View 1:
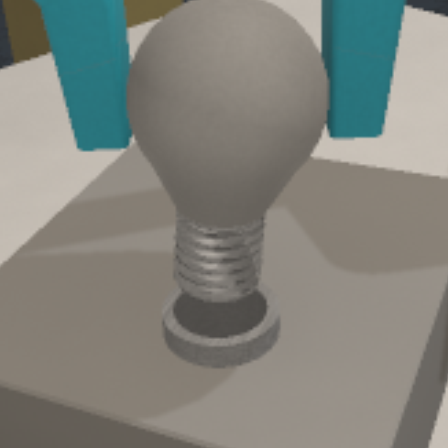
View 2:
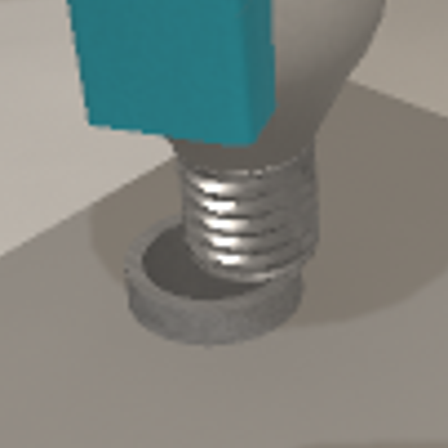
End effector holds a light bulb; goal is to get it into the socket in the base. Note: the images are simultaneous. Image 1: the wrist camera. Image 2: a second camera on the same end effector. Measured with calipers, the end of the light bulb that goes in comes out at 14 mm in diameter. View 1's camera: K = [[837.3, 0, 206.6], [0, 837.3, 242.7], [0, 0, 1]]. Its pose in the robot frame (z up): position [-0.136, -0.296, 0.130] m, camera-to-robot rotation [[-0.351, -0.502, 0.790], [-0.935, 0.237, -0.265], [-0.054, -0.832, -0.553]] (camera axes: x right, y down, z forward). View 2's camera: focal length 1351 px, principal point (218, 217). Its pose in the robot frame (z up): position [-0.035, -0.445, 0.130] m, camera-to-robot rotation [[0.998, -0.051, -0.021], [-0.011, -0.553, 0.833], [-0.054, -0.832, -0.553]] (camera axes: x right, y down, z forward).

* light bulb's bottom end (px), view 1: (217, 278)
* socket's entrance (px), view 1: (220, 307)
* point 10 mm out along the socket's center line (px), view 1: (217, 254)
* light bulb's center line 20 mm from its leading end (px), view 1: (223, 167)
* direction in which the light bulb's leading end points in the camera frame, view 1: [-0.04, 0.83, 0.55]
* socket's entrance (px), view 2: (213, 256)
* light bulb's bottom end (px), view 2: (253, 241)
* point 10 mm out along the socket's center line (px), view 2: (207, 174)
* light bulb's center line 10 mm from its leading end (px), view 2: (246, 162)
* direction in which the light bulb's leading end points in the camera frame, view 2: [0.08, 0.78, 0.62]
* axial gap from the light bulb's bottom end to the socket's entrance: 2.5 mm
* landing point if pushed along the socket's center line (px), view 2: (254, 261)
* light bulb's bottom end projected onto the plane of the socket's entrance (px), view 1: (217, 290)
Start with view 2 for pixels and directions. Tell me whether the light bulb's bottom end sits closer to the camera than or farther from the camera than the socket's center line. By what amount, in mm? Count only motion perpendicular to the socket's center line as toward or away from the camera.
1.3 mm closer
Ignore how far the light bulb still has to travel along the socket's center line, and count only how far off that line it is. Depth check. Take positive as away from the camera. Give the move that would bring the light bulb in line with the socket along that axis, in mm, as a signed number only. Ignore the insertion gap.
+1.3
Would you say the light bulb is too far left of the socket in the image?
No
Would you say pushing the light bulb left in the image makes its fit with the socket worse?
No
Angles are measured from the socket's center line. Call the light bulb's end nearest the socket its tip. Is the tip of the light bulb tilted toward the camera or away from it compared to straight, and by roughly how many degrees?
Away from the camera, 5°
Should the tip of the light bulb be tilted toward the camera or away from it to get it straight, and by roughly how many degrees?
Toward the camera, 5°
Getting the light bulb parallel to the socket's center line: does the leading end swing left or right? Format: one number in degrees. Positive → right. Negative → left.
-2
